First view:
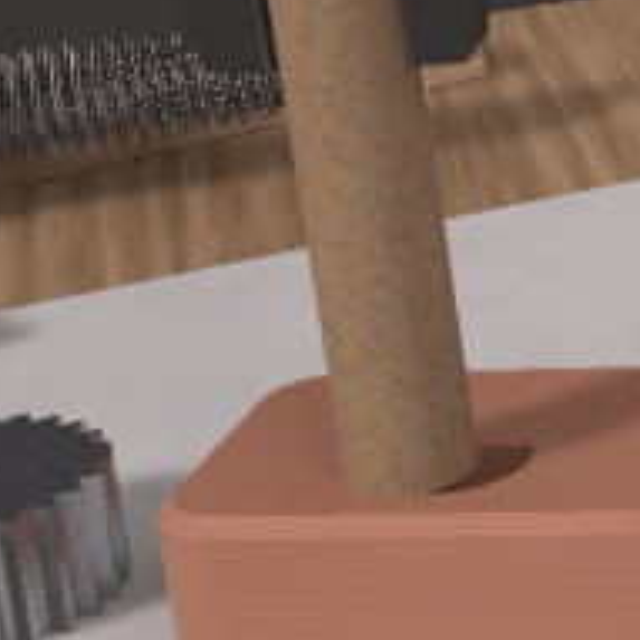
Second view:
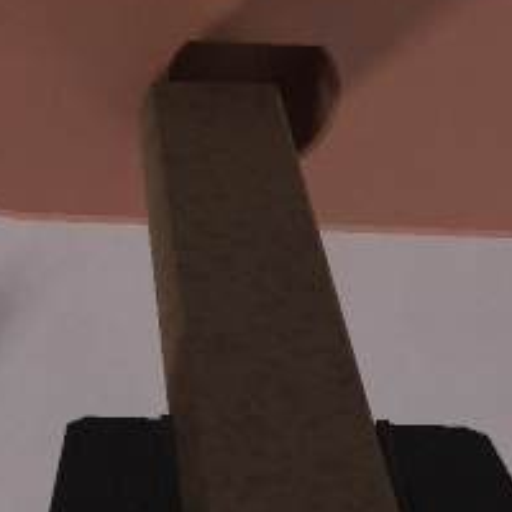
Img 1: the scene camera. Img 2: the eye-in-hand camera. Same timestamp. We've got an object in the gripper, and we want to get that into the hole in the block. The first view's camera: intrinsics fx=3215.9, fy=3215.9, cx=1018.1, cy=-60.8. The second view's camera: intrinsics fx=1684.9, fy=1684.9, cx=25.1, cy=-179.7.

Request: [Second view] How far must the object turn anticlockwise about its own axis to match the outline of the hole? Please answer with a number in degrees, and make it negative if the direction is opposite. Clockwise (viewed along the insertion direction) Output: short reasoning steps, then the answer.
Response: Across its tip, its midline runs from [137, 119] to [283, 122]
Matched to the hole, that would run from [137, 118] to [283, 123]
So it's rolled about 1° anticlockwise
Answer: -1
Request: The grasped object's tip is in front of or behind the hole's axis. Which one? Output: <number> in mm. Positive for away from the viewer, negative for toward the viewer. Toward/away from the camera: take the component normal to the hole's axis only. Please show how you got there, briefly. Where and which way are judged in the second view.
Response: The second view: tip at [210, 120], hole at [250, 94]
The first view: tip at [411, 467], hole at [453, 460]
Let g be the gap along the axis, d the offset away from the second view's camera, and s the offset to the right in the second view
s ≈ -4.6 mm
In the second view it looks 1.6 mm out along the axis: 0.43 g + 0.9 d + 0.03 s = 1.6
In the first view it looks 0.0 mm out along the axis: 0.93 g - 0.37 d - 0.04 s = 0.0
Solving: g = 0.5 mm, d = 1.7 mm
Answer: +1.7
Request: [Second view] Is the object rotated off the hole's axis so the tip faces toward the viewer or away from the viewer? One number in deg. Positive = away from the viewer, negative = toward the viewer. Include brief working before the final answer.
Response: If it were straight, the object would be seen about 26° from end-on
It's seen about 29° from end-on
Its back end leans 29 - 26 = 3° away from the viewer, so its tip points toward the viewer
Answer: -3
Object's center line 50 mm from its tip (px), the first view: [347, 48]
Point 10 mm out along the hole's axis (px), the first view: [442, 378]
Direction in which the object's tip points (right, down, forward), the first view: [0.08, 0.95, 0.29]
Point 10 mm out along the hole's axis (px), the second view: [262, 138]
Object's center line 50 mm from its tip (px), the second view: [274, 444]
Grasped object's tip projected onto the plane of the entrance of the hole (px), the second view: [210, 118]
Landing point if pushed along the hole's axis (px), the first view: [412, 471]
